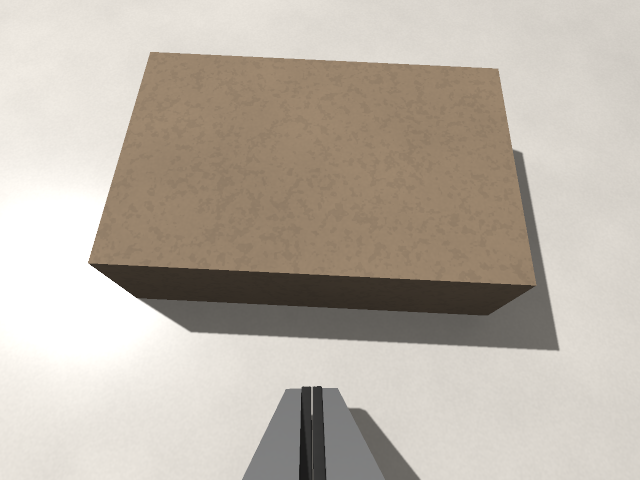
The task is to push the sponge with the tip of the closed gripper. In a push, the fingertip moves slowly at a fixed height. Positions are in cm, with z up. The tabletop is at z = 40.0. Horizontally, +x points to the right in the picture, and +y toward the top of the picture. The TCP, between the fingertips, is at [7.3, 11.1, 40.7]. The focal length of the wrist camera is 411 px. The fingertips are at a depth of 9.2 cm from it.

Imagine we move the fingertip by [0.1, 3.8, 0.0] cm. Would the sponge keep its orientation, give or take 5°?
Yes

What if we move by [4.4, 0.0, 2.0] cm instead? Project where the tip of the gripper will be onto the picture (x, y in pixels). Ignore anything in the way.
[552, 397]
